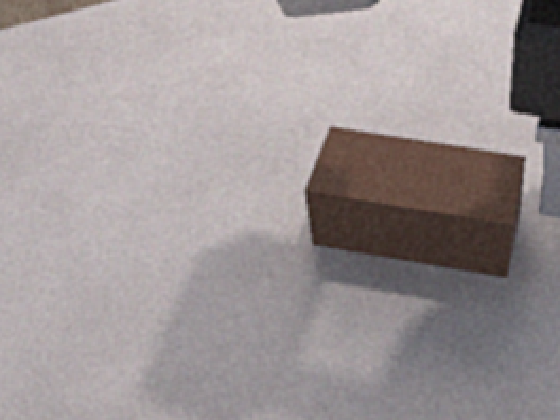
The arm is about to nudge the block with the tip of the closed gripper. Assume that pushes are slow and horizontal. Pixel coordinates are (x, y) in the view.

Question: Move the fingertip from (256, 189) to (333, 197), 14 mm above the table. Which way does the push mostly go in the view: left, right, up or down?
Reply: right

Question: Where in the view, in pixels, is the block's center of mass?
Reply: (417, 201)

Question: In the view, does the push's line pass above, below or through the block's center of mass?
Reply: Through it

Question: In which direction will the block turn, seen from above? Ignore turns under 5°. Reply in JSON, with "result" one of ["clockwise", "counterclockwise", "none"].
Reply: {"result": "none"}
